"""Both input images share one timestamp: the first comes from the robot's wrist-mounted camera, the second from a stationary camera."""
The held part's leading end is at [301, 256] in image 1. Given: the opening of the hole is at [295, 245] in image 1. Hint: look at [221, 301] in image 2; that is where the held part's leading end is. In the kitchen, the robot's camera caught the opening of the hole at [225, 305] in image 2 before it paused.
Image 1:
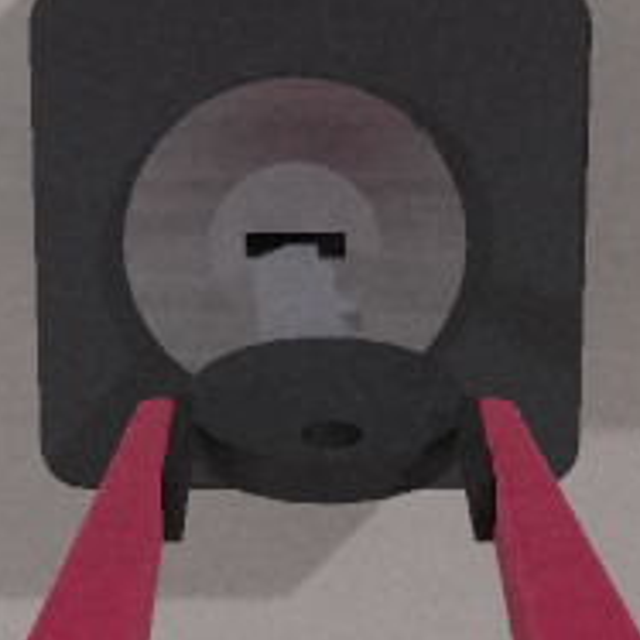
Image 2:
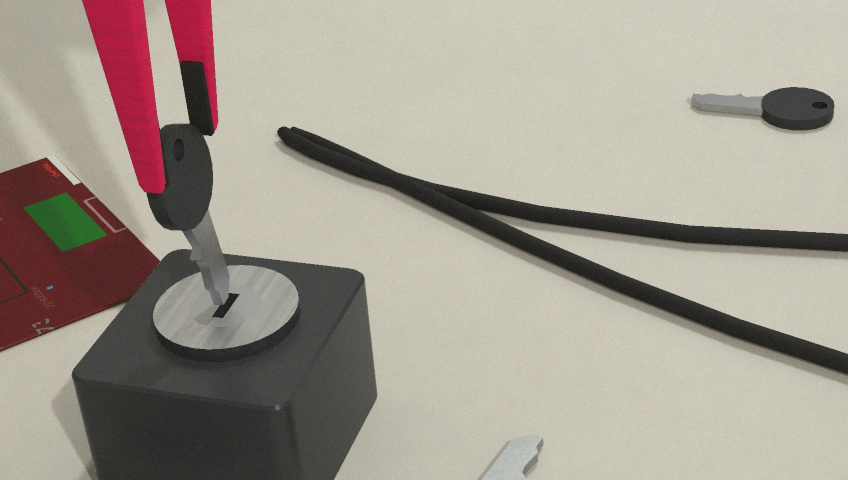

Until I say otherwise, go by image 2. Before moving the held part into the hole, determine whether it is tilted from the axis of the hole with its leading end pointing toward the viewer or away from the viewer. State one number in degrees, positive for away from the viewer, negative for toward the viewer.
0.0
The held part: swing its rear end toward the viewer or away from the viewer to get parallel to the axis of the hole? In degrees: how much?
0.0 degrees
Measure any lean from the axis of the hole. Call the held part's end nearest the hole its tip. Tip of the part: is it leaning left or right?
Right.
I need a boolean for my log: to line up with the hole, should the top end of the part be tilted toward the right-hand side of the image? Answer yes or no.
yes
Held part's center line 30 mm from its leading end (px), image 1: [328, 429]
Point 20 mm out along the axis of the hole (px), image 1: [294, 323]
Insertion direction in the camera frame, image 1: [0.00, -0.21, 0.98]
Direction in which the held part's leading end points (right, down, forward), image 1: [-0.06, -0.31, 0.95]
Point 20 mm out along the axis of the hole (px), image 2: [210, 215]
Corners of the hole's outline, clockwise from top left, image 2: [229, 293], [239, 294], [222, 318], [211, 316]
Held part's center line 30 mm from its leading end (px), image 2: [176, 167]
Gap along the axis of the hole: 1.3 mm
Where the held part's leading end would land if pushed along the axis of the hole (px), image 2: [222, 306]
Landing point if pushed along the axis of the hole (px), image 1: [301, 252]
